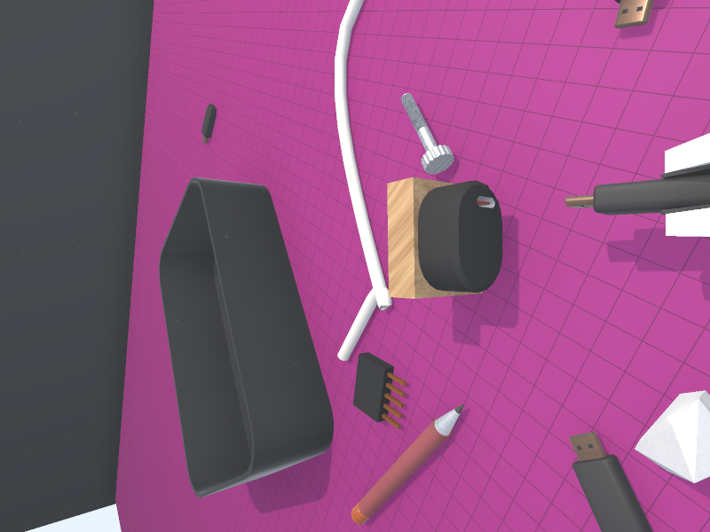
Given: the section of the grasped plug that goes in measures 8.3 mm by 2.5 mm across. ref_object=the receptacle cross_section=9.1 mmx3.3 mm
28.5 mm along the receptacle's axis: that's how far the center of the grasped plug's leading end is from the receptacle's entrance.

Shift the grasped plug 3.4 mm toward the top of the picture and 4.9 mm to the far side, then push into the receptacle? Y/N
No. Swing the grasped plug's tail end 4 deg toward the top of the picture and 6 deg to the near side, pivoting on its tip. Then make that move, and push it straight in.

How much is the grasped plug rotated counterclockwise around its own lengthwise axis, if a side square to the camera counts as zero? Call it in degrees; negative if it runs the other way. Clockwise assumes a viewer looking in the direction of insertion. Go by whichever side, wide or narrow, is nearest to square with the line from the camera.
-6

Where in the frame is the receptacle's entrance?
(486, 202)

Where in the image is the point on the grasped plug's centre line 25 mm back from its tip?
(694, 194)

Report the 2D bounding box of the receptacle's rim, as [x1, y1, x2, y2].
[477, 196, 494, 207]

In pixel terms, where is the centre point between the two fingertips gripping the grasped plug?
(688, 195)

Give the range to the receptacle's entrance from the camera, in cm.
14.3 cm

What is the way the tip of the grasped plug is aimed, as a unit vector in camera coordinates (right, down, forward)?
[-0.69, -0.04, 0.72]

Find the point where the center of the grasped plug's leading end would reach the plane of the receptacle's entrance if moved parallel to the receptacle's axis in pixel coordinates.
(477, 214)

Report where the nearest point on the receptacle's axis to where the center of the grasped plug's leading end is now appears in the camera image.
(578, 188)
